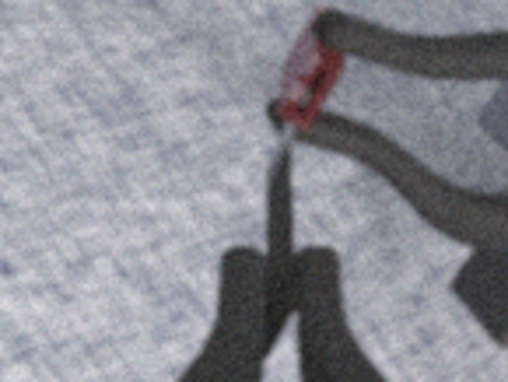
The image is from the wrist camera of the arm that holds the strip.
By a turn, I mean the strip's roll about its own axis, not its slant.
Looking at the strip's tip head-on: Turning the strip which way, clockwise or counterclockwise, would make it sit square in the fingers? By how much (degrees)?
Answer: clockwise, 27°
